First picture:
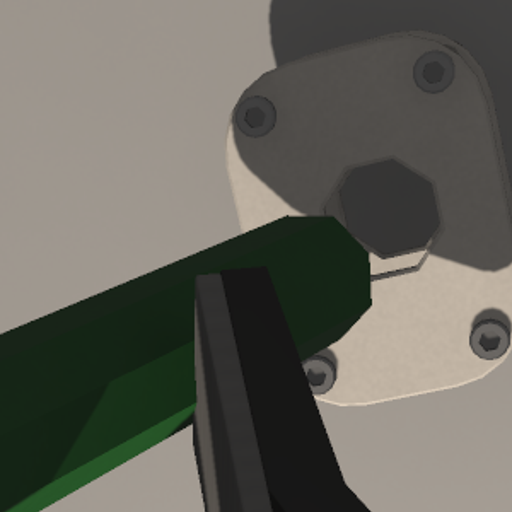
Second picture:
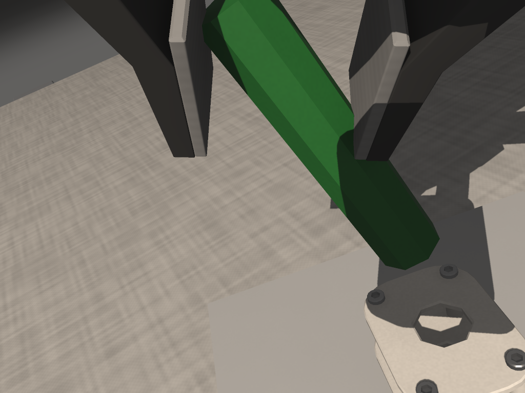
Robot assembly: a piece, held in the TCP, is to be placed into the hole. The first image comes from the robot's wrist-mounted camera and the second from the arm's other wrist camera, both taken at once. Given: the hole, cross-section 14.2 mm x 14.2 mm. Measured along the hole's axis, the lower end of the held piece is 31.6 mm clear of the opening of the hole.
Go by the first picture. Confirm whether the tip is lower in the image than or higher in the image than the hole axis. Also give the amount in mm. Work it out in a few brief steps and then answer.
Tip at (313, 277), hole at (381, 219)
Gap along the axis ≈ 31.6 mm
Pushed straight in, it lands at (344, 235)
Its miss has a component of 17.8 px down in the image
Scale that way ≈ 7.79 px/mm
Offset = 17.8 / 7.79 = 2.3 mm
Answer: 2.3 mm lower

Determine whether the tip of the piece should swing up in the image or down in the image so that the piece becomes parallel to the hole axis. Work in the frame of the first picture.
Down
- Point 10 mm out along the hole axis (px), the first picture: (374, 230)
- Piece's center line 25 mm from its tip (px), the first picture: (203, 331)
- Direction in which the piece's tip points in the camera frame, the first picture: [0.52, -0.32, 0.79]
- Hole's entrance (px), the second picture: (442, 322)
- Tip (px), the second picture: (409, 244)
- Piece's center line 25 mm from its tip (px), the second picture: (356, 173)
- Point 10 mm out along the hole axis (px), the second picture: (437, 297)
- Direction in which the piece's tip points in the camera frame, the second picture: [0.59, 0.65, 0.48]
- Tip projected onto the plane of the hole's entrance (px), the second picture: (426, 331)

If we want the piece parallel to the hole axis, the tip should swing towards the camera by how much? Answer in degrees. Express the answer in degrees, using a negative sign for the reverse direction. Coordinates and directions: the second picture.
5

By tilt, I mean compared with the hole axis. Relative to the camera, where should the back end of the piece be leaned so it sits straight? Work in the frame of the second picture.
Away from the camera
